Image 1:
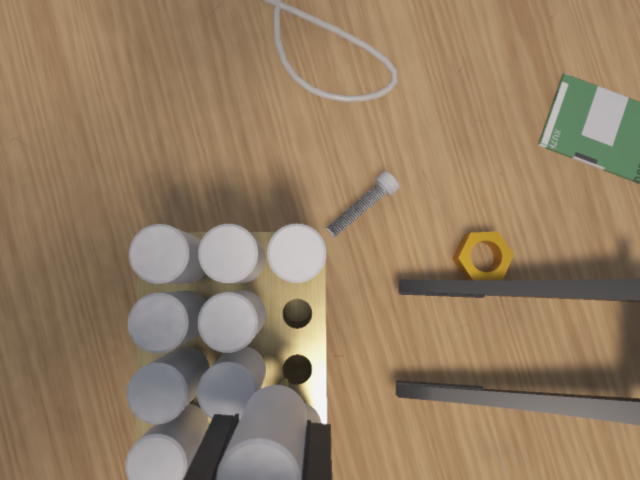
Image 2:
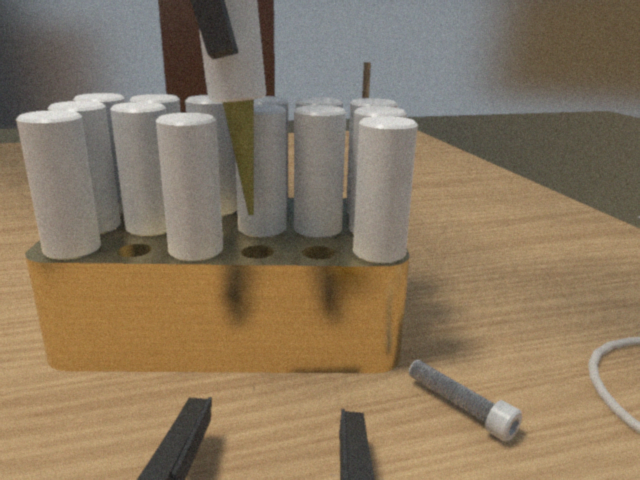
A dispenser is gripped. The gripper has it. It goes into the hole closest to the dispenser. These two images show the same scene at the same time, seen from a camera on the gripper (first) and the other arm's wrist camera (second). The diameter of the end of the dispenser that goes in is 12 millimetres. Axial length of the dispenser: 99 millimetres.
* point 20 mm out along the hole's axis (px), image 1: (297,376)
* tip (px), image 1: (285,381)
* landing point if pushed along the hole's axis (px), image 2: (252,246)
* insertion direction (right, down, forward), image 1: [-0.04, 0.07, 1.00]
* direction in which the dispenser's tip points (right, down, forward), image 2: [0.07, 0.94, 0.34]
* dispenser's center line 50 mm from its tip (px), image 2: (236,87)
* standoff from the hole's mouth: 14.1 mm

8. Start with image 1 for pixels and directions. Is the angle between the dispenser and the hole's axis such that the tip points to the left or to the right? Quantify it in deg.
right, 3°

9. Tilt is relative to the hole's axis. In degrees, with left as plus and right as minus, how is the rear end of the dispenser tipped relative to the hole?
+3°

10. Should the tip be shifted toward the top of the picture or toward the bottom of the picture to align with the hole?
up

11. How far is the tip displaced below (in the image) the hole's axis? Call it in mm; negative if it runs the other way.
2.8
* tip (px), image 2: (251,214)
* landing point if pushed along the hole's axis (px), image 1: (286,375)
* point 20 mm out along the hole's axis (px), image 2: (256,205)

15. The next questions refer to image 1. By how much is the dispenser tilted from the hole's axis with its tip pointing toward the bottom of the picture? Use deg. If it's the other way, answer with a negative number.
-5

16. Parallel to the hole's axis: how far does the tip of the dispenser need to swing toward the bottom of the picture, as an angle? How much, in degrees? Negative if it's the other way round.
5
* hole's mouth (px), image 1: (297,369)
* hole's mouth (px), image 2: (257,251)

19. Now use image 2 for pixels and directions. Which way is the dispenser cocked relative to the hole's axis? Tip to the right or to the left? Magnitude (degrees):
right, 5°

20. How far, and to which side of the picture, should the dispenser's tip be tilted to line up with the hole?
5° to the left
